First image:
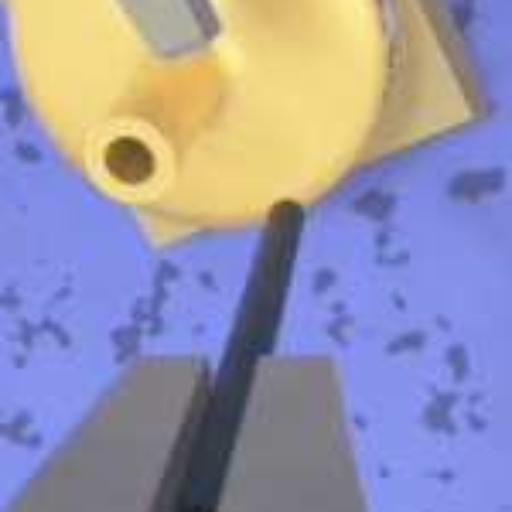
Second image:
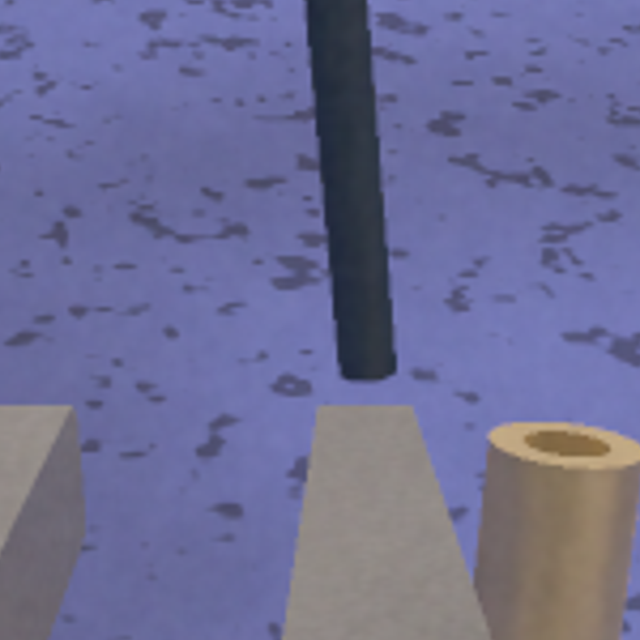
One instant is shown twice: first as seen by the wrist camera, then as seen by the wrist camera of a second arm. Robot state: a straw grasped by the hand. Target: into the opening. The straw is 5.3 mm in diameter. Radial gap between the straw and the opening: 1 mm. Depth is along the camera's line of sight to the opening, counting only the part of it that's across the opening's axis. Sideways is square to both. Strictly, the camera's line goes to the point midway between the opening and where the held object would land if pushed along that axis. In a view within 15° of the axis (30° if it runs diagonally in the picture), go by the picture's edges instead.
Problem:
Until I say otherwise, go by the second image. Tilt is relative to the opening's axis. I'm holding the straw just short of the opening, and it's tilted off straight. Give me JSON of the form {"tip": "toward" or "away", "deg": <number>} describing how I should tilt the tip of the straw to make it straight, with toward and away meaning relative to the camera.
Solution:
{"tip": "toward", "deg": 7}
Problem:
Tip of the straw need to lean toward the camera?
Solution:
Yes
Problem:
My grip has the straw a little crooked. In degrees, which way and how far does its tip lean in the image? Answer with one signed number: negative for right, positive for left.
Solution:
-9°
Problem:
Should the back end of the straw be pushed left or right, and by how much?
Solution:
Right, 9°
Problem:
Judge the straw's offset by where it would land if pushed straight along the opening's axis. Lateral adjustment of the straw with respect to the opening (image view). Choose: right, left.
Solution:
Right
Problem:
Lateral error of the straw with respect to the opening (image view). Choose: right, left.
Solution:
Left
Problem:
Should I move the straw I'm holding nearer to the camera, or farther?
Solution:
I should move it nearer.
